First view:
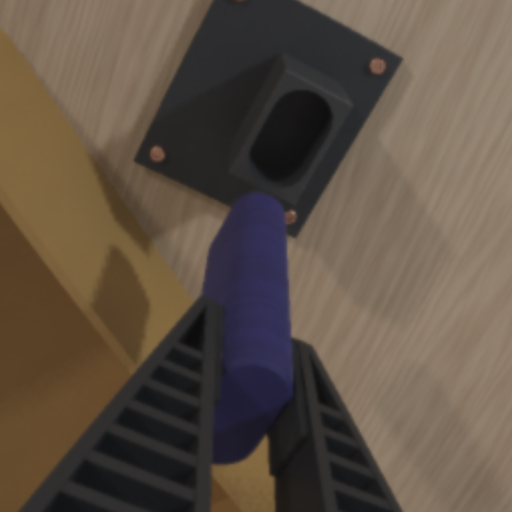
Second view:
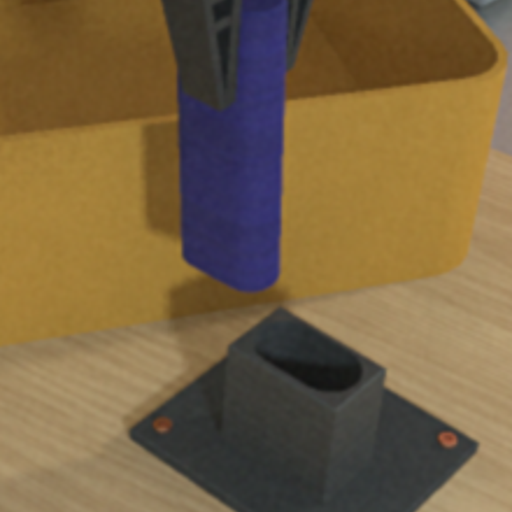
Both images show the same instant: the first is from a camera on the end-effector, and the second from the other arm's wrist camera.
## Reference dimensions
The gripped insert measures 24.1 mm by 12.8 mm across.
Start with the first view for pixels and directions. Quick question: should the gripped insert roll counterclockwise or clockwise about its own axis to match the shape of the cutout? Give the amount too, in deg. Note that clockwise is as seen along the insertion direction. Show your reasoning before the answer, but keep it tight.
Across its tip, its midline runs from (225, 225) to (266, 245)
Matched to the cutout, that would run from (225, 225) to (266, 245)
So it's rolled about 0°
Answer: 0 degrees
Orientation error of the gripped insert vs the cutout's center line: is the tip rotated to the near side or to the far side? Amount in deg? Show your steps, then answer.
If it were straight, the gripped insert would be seen about 23° from end-on
It's seen about 26° from end-on
Its rear end leans 26 - 23 = 3° to the far side, so its tip points to the near side
Answer: near side, 3 degrees
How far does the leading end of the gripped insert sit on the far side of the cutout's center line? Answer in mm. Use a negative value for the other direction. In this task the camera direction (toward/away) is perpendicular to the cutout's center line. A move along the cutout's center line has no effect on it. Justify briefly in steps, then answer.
The first view: tip at (246, 235), cutout at (290, 139)
The second view: tip at (230, 266), cutout at (307, 355)
Let g be the gap along the axis, d the offset away from the first view's camera, and s the offset to the right in the first view
s ≈ -11.8 mm
In the first view it looks 20.2 mm out along the axis: 0.26 g + 0.96 d + 0.12 s = 20.2
In the second view it looks 17.2 mm out along the axis: 0.74 g + 0.03 d - 0.67 s = 17.2
Solving: g = 11.8 mm, d = 19.3 mm
Answer: 19.3
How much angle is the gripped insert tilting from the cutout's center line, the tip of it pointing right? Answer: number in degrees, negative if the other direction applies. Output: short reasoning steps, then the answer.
Tip at (246, 235)
50 mm back along its center line: (238, 360)
If it were straight, that would be at (243, 346)
The difference has a component of 6.0 px left
At about 5.74 px/mm, that's 6.0 / 5.74 = 1.0 mm
Its rear end leans asin(1.0 / 50) = 1° that way, so its tip points right
Answer: 1
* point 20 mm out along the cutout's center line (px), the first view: (294, 163)
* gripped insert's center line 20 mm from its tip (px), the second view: (230, 189)
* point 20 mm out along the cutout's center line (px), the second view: (315, 284)
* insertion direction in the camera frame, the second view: [-0.04, 0.77, 0.64]
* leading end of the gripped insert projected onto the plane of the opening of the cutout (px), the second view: (227, 307)
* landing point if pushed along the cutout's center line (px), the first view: (246, 217)
